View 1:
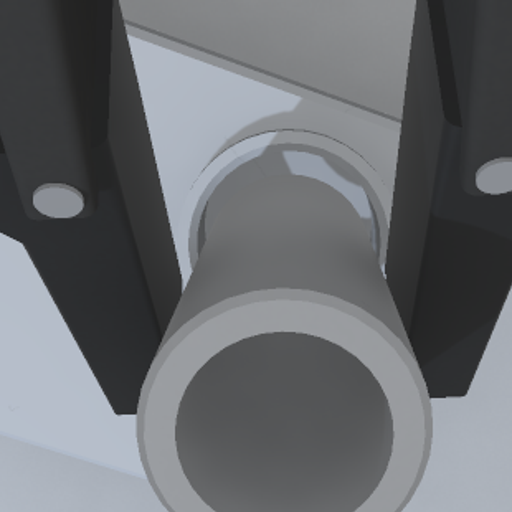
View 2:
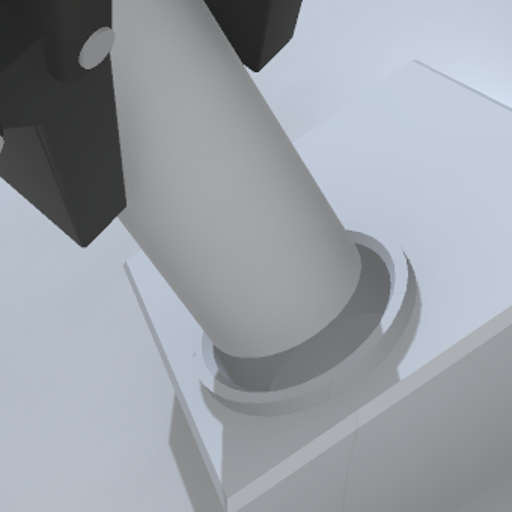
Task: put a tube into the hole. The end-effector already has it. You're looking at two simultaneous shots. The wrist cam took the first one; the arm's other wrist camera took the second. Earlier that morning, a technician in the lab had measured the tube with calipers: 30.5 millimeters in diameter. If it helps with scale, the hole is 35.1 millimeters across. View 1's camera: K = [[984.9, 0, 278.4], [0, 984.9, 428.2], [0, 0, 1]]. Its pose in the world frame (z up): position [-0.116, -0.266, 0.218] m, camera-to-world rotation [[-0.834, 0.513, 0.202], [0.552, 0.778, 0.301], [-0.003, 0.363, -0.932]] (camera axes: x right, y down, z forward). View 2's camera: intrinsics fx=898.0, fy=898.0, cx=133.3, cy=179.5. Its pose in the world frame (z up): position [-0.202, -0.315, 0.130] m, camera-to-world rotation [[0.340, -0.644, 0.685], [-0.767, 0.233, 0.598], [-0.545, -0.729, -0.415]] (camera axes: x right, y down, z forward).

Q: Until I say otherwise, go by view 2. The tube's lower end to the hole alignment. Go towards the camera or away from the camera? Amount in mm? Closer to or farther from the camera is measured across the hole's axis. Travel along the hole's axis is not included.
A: Towards, 1.3 mm
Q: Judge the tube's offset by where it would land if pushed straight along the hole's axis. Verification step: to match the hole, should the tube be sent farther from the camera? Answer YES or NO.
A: NO
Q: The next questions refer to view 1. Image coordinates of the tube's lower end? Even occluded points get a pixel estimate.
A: [288, 257]
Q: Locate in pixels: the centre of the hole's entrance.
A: [288, 247]
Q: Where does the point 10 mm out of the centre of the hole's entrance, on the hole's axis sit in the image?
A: [289, 258]
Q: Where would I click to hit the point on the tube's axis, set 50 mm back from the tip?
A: [286, 330]
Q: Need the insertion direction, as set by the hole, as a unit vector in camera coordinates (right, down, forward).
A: [0.00, -0.36, 0.93]
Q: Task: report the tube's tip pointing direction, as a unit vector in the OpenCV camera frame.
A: [0.01, -0.37, 0.93]
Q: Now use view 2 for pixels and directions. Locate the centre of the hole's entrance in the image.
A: [293, 305]
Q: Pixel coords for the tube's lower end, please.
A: [281, 291]
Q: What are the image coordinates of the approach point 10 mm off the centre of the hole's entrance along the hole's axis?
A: [266, 267]
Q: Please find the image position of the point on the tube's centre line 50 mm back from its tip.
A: [129, 70]
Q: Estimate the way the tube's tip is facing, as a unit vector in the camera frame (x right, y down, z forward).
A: [0.54, 0.74, 0.41]
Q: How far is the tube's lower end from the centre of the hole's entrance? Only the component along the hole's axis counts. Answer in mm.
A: 3.2 mm
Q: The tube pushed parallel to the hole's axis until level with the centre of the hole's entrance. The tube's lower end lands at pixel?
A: [289, 303]
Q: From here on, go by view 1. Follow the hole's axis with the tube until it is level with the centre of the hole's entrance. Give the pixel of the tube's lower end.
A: [288, 254]
